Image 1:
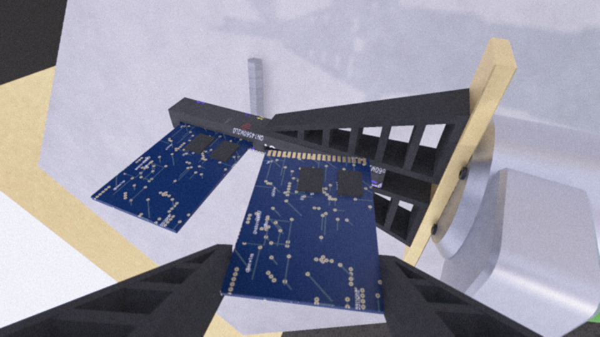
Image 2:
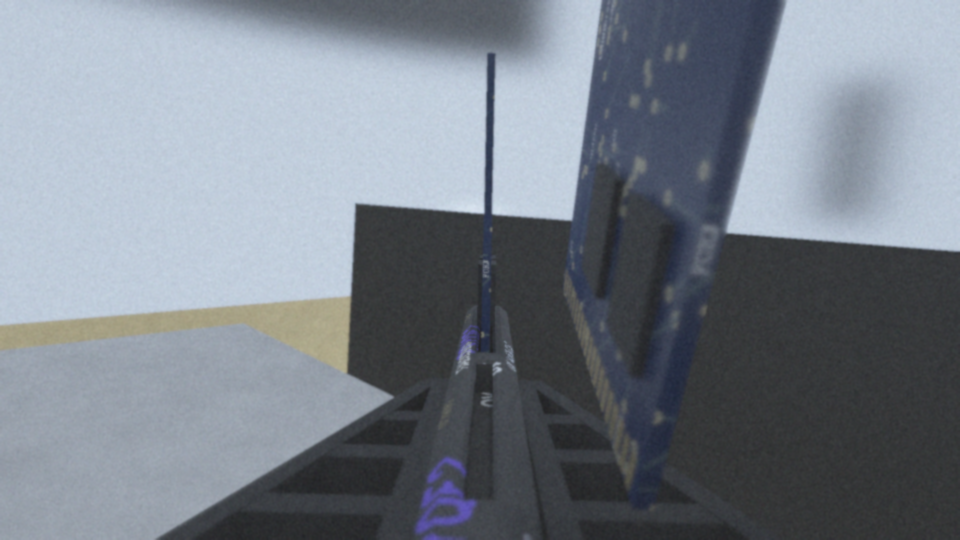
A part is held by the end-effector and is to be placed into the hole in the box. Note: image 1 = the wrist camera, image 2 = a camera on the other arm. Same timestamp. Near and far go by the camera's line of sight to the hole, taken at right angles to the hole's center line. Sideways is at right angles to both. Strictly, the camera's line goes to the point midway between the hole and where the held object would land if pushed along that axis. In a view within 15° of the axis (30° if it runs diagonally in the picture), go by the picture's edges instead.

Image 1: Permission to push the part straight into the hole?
Not yet. Tilt the part's tail end 14 degrees to the left and 8 degrees away from the viewer, pivoting on its leading end. Shift the part 3 mm to the left and 15 mm away from the viewer. Then slide it straight in.
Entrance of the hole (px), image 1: (304, 160)
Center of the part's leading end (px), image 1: (317, 155)
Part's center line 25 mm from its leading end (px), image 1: (312, 199)
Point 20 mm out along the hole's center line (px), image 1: (287, 189)
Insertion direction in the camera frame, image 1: [0.38, -0.62, 0.68]
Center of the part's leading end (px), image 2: (592, 363)
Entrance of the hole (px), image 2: (482, 407)
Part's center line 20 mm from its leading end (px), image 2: (620, 198)
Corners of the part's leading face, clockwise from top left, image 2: (562, 290), (572, 290), (651, 510), (631, 509)
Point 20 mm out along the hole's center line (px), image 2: (485, 262)
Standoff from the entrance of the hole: 9 mm
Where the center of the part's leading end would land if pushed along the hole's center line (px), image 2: (589, 437)
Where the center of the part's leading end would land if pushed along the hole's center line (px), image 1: (324, 142)

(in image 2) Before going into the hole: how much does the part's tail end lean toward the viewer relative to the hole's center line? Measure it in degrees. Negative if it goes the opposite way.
16
